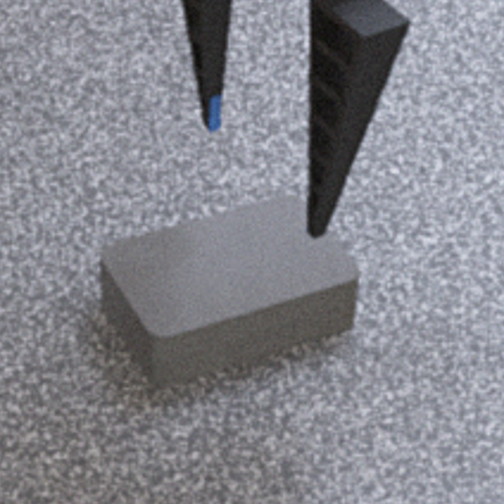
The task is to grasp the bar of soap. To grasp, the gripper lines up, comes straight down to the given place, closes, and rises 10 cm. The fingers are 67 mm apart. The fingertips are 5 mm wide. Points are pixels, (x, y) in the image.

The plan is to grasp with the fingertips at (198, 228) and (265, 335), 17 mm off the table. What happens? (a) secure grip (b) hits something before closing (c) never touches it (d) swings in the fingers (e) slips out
a
